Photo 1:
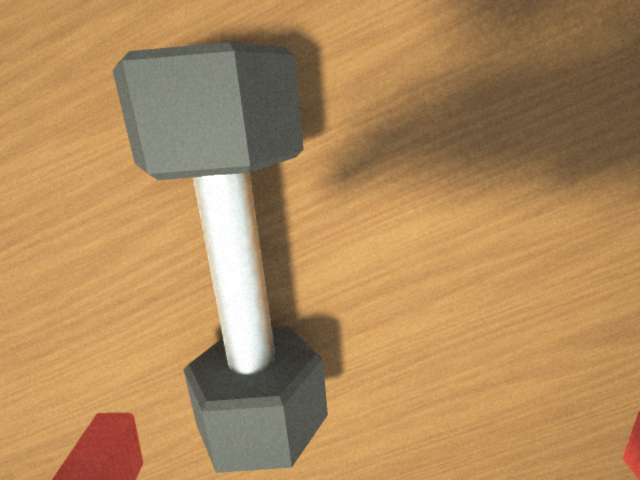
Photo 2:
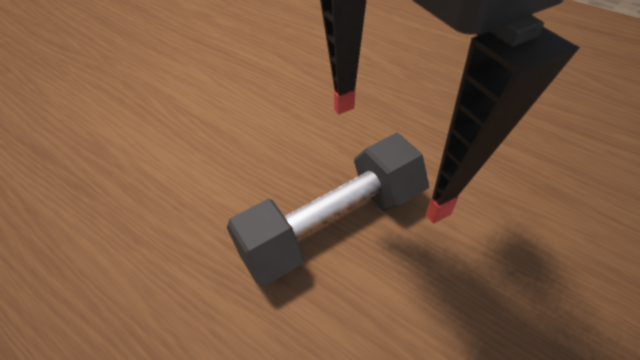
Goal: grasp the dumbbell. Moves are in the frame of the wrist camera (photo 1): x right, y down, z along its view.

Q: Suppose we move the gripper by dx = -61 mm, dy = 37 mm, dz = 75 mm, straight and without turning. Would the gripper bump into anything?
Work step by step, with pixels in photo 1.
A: Path of the gripper's tip: (386, 436) to (197, 438)
Height above the table: 141 mm to 83 mm
Nothing is in the way.
Answer: No.
